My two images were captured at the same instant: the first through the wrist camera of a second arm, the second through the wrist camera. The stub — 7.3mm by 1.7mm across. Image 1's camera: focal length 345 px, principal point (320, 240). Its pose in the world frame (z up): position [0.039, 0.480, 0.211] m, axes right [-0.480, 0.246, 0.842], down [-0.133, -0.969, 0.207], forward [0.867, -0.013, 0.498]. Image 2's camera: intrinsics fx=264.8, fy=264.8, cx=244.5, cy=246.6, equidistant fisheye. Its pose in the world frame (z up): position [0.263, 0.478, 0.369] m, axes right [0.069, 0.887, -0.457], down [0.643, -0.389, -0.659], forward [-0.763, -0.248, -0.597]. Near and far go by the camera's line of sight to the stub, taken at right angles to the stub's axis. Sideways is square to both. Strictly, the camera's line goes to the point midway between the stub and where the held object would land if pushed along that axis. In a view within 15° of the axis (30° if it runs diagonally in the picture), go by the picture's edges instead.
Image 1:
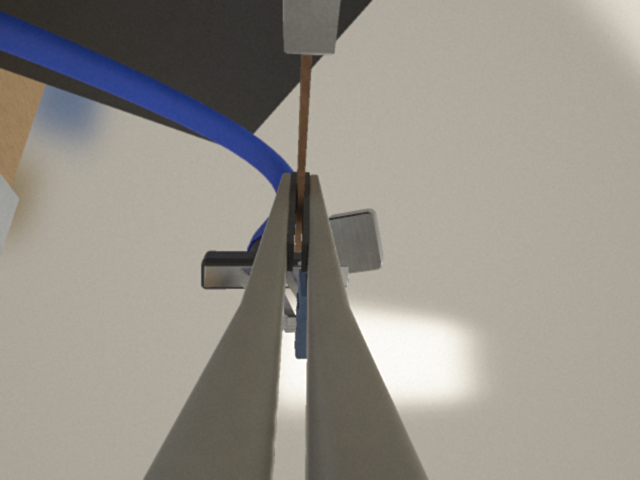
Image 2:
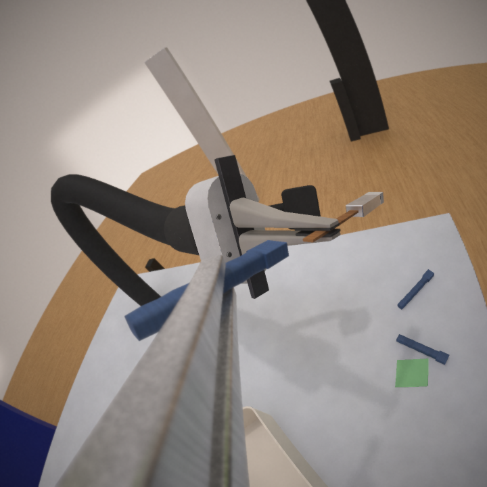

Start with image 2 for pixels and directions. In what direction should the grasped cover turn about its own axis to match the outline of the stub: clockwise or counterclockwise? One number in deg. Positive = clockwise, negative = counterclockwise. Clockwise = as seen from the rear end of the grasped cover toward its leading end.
-1
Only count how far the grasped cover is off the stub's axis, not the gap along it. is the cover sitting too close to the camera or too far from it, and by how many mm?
too close to the camera, 2.3 mm
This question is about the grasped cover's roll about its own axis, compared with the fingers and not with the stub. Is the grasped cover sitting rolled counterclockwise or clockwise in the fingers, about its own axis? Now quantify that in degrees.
2° counterclockwise
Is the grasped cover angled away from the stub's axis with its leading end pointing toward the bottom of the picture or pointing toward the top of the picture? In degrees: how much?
0°
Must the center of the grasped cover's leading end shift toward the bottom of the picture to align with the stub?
Yes
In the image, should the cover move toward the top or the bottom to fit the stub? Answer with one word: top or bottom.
bottom
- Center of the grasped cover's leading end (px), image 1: (309, 282)
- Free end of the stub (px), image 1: (297, 244)
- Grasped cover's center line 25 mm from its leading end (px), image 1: (306, 309)
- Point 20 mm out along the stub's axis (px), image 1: (296, 274)
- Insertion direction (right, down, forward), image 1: [0.08, -0.61, -0.79]
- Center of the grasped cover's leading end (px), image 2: (278, 247)
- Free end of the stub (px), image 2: (307, 240)
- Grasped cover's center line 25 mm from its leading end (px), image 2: (243, 267)
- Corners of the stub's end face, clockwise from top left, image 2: (302, 238), (312, 239), (313, 242), (303, 241)
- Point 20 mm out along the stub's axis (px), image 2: (287, 253)
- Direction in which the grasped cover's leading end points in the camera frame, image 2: [0.71, -0.36, 0.61]
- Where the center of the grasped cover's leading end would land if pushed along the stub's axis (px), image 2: (306, 231)
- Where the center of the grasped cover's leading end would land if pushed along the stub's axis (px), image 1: (312, 244)
